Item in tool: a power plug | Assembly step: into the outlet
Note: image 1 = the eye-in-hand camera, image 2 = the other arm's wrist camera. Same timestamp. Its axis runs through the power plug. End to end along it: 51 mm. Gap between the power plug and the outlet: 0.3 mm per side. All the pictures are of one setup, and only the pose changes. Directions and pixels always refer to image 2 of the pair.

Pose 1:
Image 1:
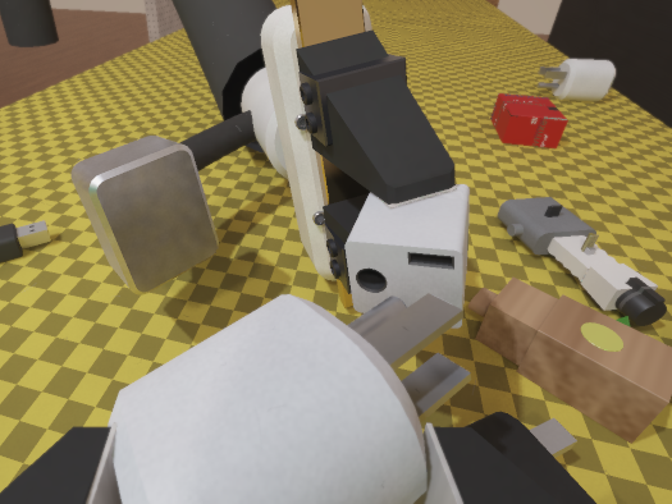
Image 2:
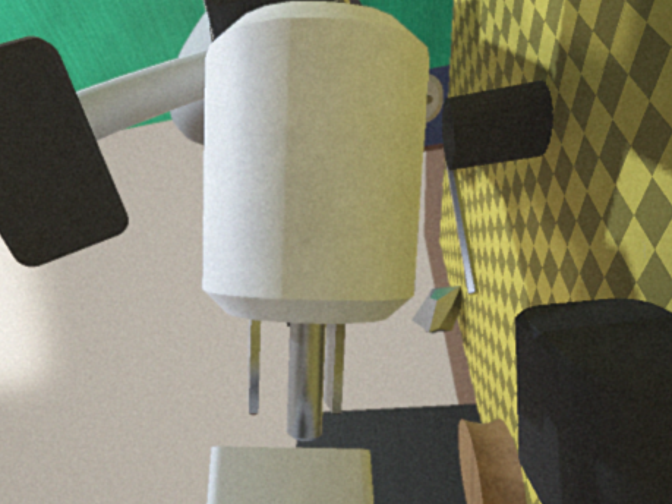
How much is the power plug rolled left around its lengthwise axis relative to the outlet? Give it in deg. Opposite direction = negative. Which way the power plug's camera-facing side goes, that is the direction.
-7

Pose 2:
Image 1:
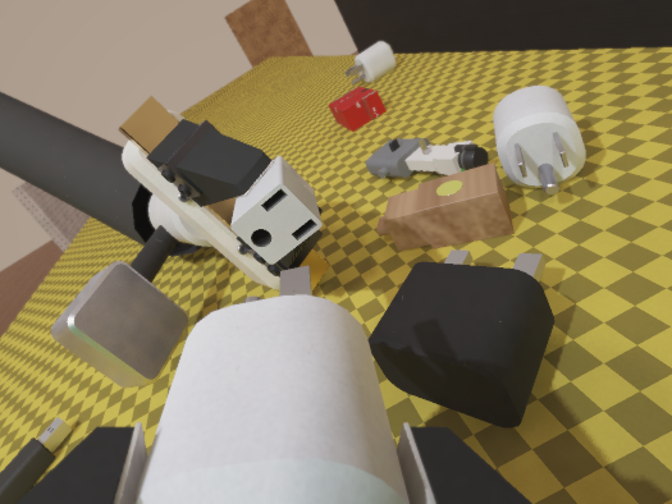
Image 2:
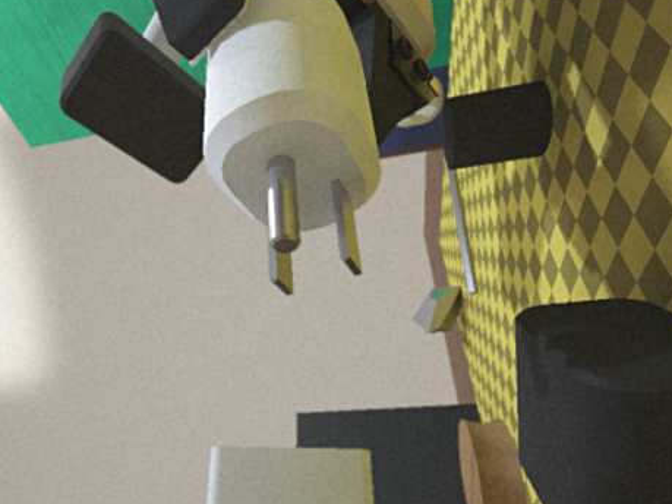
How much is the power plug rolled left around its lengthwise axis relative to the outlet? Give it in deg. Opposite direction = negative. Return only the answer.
28

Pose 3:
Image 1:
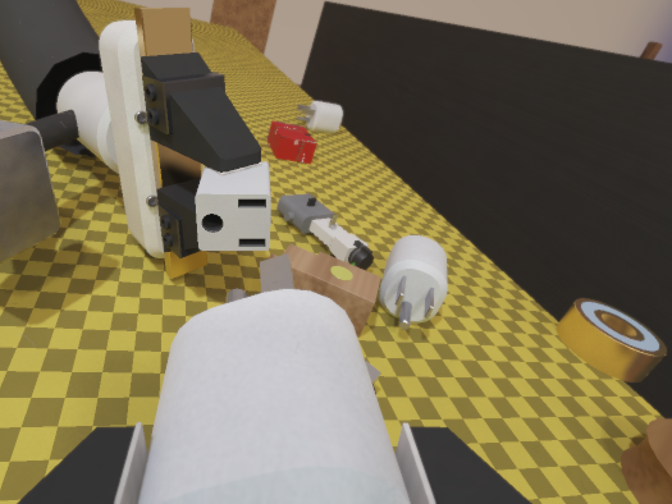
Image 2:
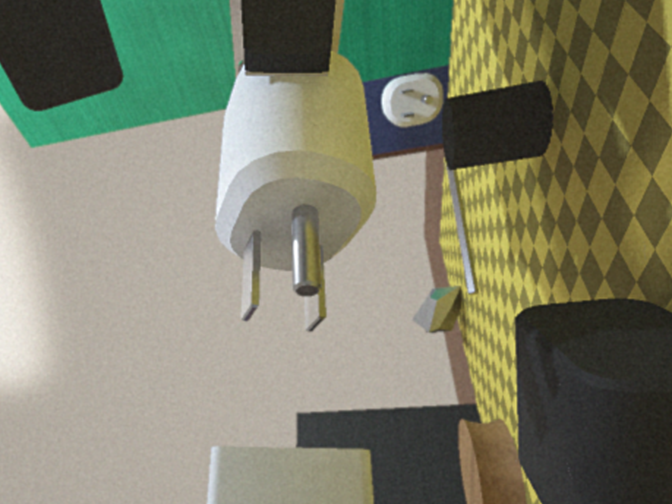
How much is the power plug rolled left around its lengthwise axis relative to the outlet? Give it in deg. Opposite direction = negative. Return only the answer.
-20

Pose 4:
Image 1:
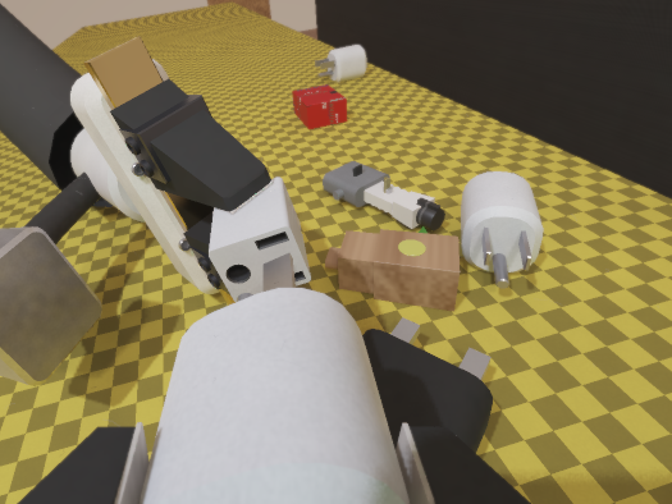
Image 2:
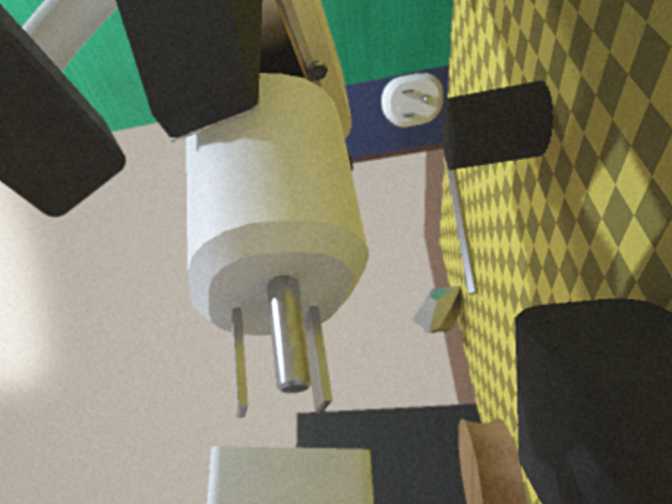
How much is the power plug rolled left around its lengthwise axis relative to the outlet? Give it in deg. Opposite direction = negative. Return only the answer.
-7
